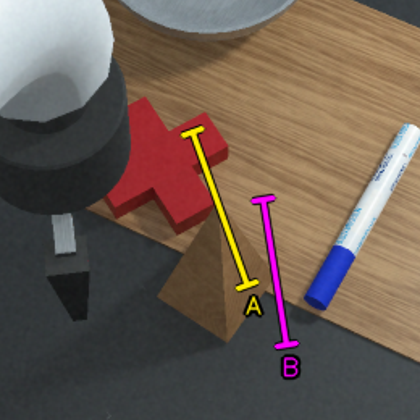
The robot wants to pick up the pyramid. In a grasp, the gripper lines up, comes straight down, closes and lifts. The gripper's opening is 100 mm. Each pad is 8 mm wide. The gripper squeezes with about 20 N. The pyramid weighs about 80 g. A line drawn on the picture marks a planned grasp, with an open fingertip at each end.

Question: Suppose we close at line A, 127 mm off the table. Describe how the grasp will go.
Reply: It's held firmly, and lifts cleanly.
